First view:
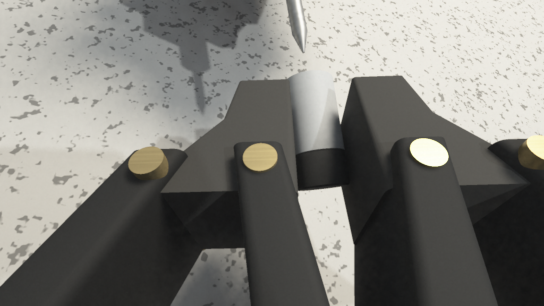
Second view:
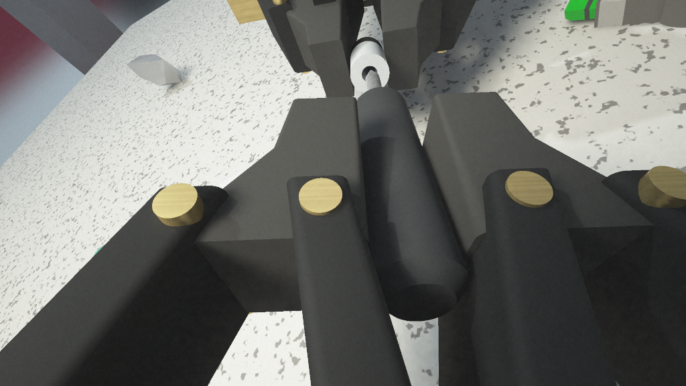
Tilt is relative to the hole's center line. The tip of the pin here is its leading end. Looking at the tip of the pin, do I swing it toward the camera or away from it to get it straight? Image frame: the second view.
Away
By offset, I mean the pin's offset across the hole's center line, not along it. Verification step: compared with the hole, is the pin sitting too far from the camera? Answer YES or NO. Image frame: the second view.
NO
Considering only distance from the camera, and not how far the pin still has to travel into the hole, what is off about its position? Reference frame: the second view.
It is too close to the camera
